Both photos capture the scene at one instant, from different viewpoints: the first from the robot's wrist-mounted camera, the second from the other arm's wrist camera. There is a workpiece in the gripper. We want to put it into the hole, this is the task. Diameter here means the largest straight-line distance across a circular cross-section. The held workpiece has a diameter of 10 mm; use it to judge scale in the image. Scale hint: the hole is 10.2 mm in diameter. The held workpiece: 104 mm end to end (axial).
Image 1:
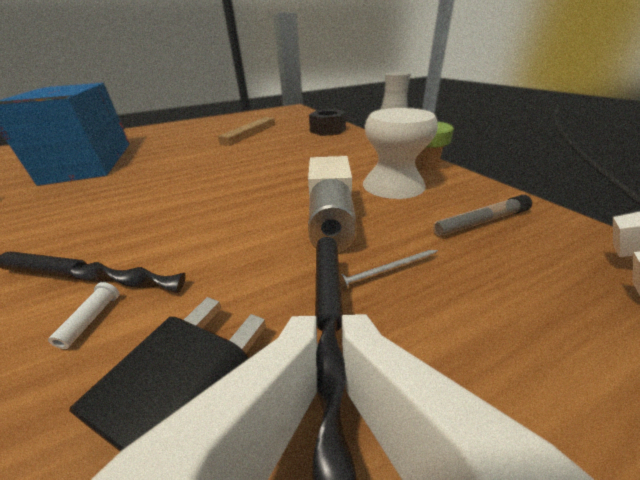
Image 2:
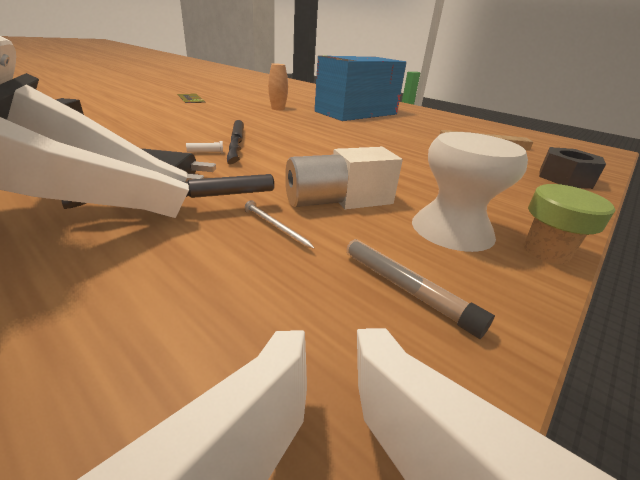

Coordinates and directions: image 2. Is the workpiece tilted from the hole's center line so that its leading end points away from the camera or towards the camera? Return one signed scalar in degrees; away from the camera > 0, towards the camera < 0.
0
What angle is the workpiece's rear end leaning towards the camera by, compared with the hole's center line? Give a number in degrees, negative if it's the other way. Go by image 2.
0
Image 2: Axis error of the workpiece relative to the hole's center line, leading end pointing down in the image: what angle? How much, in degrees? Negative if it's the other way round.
0
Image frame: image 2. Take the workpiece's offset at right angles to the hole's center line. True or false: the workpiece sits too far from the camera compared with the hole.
True
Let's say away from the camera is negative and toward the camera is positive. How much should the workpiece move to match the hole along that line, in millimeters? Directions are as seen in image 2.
+3.3 mm
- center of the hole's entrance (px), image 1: (331, 228)
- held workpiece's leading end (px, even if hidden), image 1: (326, 244)
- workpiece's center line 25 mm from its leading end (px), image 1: (327, 281)
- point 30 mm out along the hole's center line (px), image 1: (333, 268)
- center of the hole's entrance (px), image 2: (290, 178)
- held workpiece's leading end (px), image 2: (272, 182)
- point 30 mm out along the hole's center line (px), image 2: (238, 182)
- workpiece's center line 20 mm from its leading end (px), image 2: (238, 185)
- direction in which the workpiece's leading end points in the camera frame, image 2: [0.93, -0.13, 0.33]
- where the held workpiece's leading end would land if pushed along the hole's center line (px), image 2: (289, 181)
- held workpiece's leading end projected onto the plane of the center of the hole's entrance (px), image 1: (326, 232)
